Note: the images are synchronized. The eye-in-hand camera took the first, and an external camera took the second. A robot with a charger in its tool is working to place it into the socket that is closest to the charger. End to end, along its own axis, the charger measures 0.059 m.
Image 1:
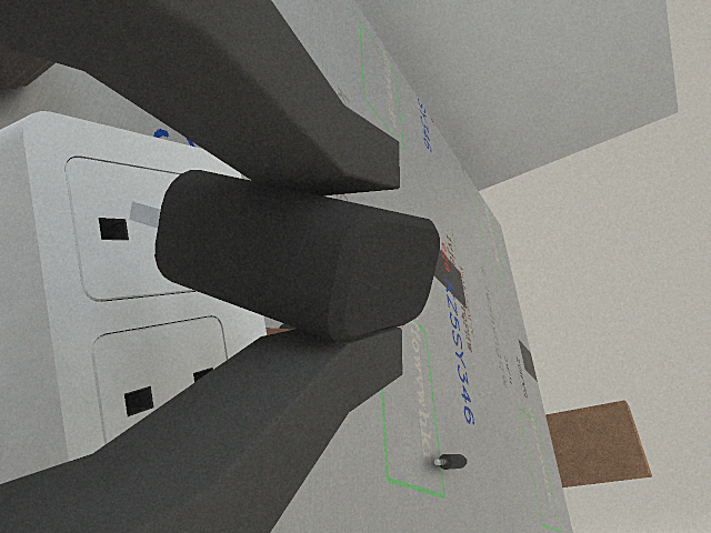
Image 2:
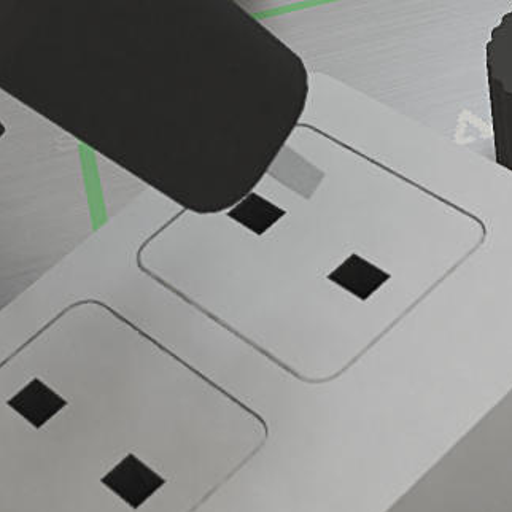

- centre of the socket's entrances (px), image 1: (150, 230)
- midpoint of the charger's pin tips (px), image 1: (179, 215)
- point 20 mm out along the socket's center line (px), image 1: (207, 214)
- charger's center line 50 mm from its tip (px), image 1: (359, 265)
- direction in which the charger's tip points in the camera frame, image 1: [-0.86, -0.24, 0.45]
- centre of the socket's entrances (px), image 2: (306, 244)
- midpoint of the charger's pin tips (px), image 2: (252, 148)
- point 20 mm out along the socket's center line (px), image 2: (265, 142)
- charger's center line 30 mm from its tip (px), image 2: (111, 44)
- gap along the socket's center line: 15.9 mm
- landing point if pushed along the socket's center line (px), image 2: (284, 228)
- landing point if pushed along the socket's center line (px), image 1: (134, 228)

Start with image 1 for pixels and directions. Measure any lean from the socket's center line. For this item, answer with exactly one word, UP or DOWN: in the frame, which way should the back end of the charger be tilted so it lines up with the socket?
UP

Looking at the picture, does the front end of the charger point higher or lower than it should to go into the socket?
higher

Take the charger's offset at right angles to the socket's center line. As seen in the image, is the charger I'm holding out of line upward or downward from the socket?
upward

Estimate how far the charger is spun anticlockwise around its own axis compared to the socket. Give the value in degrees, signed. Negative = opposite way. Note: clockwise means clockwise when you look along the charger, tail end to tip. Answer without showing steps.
-1

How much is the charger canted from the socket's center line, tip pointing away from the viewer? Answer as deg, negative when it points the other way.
8

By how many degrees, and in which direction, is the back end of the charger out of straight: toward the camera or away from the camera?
8°, toward the camera

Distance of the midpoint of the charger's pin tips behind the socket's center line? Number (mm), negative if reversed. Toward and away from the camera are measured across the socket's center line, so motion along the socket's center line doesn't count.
-4.7

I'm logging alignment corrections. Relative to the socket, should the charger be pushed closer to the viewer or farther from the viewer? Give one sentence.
It should be pushed farther from the viewer.
